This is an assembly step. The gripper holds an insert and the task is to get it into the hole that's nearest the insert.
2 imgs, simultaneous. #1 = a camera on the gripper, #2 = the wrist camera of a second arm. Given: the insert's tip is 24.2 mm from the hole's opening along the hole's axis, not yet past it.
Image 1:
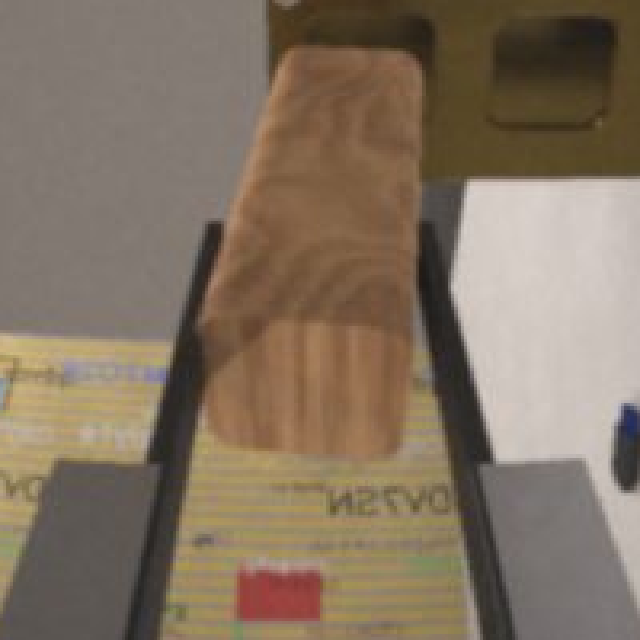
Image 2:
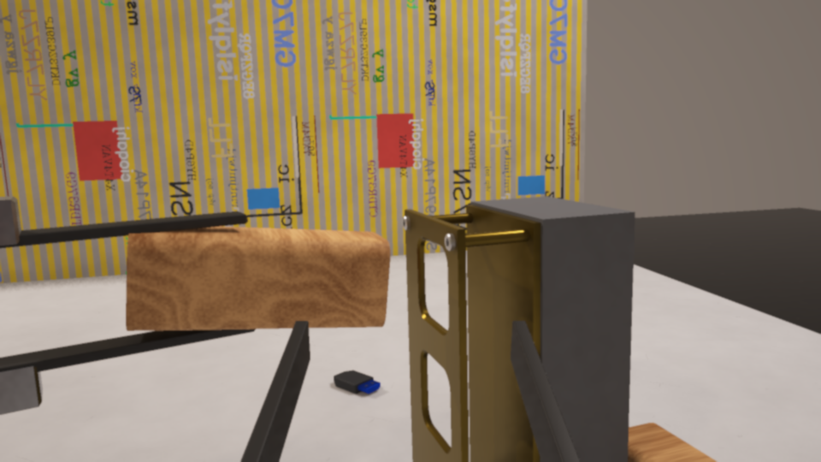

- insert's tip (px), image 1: x=349, y=110
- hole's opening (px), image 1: x=369, y=74
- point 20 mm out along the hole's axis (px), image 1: x=373, y=113
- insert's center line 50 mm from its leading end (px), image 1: x=328, y=242
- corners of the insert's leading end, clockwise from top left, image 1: x=279, y=44, x=423, y=52, x=415, y=171, x=282, y=163
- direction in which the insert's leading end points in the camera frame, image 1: [0.11, -0.50, 0.86]
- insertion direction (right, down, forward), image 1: [0.00, -0.50, 0.87]
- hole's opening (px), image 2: x=431, y=284
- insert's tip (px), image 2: x=376, y=277
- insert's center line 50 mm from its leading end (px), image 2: x=246, y=276
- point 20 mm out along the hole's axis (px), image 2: x=385, y=289
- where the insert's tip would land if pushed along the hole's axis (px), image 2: x=434, y=271
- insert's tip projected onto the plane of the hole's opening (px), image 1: x=347, y=63
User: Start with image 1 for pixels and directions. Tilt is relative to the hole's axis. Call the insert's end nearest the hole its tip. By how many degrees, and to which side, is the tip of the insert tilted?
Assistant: 6° to the right
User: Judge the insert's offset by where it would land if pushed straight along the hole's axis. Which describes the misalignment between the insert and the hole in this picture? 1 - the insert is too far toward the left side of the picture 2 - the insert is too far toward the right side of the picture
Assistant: 1
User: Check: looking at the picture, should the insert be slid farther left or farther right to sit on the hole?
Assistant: Farther right
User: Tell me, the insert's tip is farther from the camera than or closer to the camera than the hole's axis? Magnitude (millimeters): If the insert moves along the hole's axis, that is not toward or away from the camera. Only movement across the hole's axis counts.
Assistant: closer, 3.9 mm
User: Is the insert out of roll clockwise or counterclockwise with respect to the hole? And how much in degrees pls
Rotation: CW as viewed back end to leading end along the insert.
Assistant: 0°
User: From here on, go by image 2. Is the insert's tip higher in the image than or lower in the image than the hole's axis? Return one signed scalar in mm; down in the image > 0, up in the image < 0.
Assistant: -5.1
